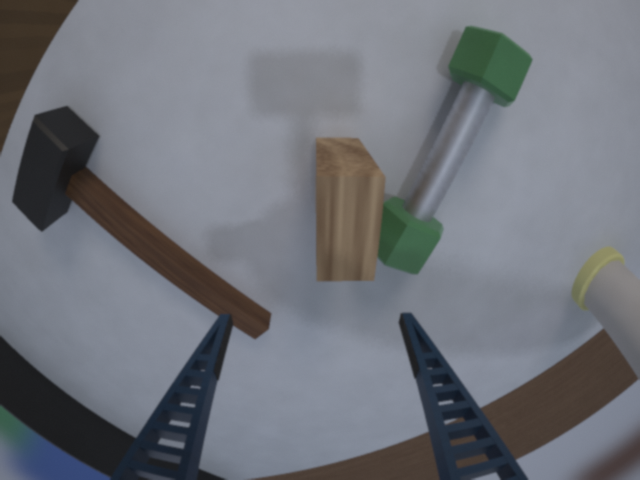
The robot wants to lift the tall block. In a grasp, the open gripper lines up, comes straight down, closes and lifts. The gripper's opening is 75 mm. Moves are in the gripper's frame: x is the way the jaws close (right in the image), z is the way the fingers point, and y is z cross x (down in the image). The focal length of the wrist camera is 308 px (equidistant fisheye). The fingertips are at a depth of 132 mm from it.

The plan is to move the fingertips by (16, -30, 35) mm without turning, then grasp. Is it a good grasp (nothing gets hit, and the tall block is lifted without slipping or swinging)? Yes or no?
Yes

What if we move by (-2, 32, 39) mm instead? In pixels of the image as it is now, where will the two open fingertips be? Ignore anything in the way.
(250, 311) and (373, 310)

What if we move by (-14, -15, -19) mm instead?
(181, 323) and (380, 326)

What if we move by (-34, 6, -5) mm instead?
(166, 330) and (324, 337)

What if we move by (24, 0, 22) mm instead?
(289, 289) and (434, 285)

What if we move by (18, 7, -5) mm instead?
(271, 339) and (434, 333)

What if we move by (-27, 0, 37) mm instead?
(200, 270) and (334, 271)

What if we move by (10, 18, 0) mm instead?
(258, 345) and (412, 341)

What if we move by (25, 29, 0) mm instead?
(292, 361) and (435, 354)
